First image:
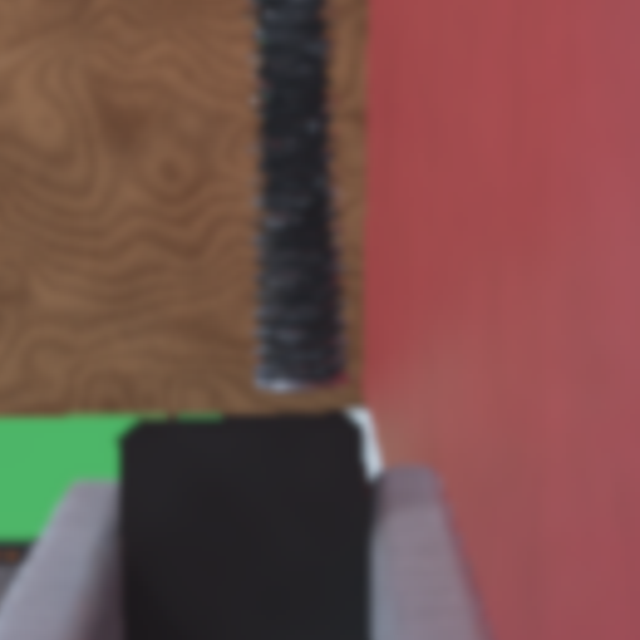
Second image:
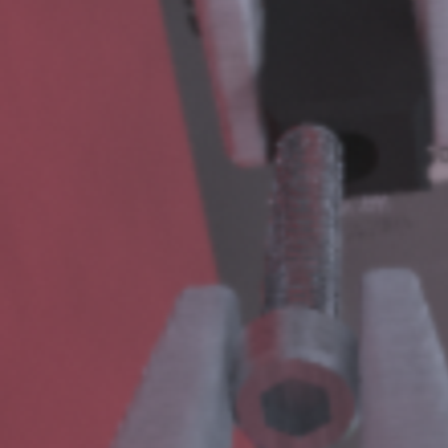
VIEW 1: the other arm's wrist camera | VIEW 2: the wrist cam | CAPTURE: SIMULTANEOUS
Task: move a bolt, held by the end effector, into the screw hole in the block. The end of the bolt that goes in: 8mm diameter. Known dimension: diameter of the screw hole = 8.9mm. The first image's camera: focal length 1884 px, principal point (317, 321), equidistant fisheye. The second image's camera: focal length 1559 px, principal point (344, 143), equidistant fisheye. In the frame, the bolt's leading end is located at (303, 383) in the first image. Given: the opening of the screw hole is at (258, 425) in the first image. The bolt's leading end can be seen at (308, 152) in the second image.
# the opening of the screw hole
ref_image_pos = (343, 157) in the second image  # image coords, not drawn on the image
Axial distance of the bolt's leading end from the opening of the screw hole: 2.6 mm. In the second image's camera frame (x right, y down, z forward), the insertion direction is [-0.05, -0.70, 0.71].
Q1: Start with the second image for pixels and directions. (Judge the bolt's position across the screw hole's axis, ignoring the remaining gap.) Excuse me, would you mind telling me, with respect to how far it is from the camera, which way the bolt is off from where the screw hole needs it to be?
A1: Too near the camera
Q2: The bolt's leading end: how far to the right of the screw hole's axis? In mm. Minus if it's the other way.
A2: -4.2
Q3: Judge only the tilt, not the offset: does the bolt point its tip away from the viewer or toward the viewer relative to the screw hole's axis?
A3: away
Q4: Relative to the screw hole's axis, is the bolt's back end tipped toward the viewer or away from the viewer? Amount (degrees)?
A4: 18 deg toward
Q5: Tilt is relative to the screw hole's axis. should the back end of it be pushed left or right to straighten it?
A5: right
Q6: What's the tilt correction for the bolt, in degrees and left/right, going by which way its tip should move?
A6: 2° left
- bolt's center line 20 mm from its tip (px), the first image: (294, 132)
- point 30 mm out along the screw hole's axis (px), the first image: (246, 76)
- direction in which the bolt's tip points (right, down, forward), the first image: [0.03, 0.99, 0.12]
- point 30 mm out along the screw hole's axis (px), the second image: (356, 350)
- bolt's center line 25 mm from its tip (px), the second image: (303, 258)
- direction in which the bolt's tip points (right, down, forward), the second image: [0.00, -0.45, 0.90]
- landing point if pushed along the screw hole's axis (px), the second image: (308, 137)
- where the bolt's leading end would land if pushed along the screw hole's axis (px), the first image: (304, 415)
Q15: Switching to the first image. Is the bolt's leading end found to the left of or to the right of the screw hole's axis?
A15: right
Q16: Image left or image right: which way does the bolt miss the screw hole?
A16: Image right
